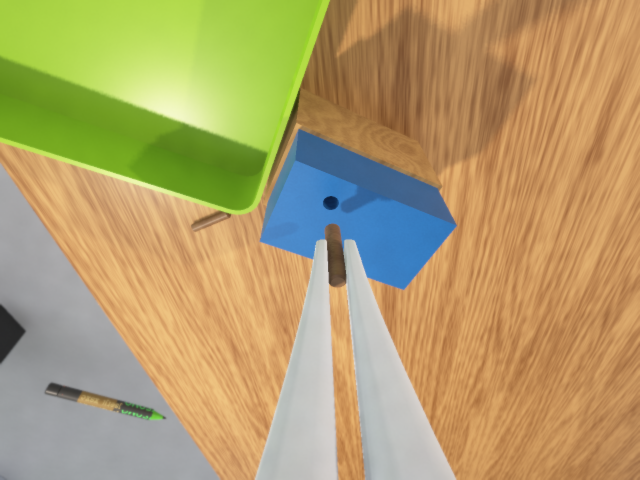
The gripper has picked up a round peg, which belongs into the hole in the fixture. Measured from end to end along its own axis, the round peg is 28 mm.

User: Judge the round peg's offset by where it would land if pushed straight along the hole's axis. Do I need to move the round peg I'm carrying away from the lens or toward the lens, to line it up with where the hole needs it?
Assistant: I need to move it toward the lens.

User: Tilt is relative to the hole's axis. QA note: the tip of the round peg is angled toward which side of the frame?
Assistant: Left

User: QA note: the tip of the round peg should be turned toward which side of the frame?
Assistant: Right
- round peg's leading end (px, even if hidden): (332, 228)
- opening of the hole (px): (330, 203)
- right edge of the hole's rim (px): (338, 202)
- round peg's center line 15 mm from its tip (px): (335, 255)
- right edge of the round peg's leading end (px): (338, 228)
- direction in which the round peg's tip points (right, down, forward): [-0.04, -0.62, 0.78]
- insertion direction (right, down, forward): [-0.01, -0.61, 0.79]
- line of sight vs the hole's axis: 32 degrees
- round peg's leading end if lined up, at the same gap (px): (331, 216)
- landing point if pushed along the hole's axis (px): (331, 215)
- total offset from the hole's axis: 6 mm
